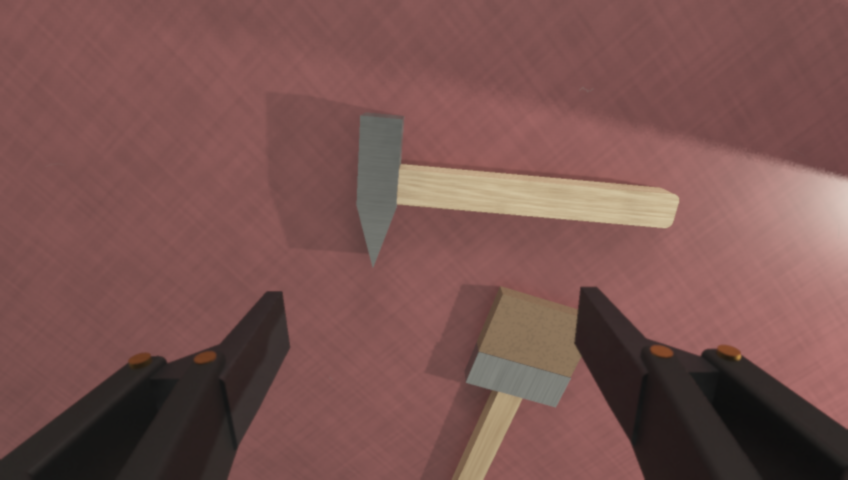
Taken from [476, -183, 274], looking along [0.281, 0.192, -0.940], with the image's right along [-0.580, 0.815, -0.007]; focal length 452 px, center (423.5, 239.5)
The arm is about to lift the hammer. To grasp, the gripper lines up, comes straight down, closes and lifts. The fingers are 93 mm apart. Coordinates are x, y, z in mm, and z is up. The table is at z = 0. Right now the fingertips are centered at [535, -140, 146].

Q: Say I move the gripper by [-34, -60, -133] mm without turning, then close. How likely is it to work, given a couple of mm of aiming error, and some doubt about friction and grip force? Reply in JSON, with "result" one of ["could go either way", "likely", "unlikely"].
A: {"result": "could go either way"}
